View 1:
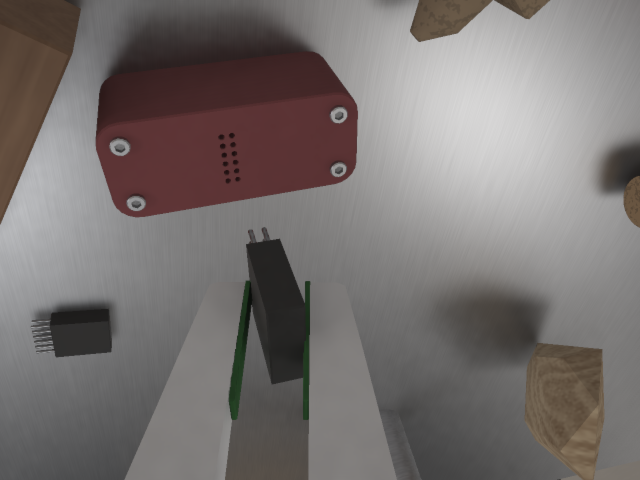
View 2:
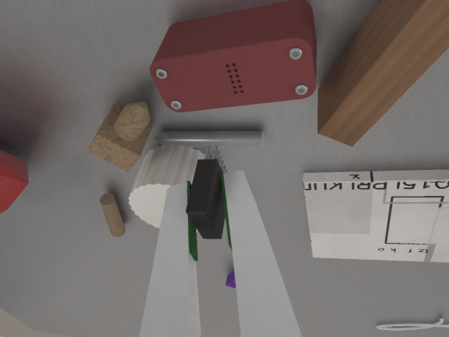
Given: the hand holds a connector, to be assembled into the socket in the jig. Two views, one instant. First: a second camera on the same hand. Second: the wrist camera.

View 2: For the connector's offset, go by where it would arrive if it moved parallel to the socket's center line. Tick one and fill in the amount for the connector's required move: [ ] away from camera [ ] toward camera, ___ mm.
Toward camera, 1.5 mm

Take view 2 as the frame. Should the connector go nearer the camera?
Yes

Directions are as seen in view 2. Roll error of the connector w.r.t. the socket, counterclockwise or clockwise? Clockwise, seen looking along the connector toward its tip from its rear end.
Clockwise

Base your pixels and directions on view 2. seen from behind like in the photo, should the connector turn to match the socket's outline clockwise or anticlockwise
anticlockwise

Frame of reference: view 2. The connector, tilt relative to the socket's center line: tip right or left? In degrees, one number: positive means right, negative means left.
-2

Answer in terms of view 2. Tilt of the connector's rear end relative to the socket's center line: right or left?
Right

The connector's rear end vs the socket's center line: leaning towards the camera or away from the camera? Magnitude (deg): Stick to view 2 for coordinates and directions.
Away, 4°

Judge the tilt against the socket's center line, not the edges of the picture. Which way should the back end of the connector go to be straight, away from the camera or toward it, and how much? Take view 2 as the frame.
Toward the camera, 4 degrees.

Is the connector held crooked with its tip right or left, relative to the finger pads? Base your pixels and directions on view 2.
Right

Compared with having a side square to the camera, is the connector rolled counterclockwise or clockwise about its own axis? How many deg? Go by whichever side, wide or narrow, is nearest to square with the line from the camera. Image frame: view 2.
Counterclockwise, 22°

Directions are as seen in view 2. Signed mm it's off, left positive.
-0.6 mm

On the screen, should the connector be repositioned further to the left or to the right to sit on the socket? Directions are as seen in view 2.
It should be repositioned further to the left.
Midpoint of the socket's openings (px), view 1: (230, 159)
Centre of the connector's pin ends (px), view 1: (259, 257)
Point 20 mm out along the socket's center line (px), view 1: (242, 204)
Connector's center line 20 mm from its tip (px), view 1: (281, 327)
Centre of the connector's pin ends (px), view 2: (217, 159)
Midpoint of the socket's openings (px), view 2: (234, 79)
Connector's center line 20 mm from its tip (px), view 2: (207, 212)
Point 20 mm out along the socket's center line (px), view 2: (226, 113)
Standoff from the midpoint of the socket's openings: 40.5 mm
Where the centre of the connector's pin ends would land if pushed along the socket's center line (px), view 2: (235, 82)
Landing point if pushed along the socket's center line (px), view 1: (229, 153)

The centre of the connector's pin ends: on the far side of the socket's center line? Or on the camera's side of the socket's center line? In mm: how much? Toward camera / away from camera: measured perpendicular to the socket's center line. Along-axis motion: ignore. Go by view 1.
Camera's side, 1.6 mm

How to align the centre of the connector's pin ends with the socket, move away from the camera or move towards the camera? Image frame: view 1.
Away
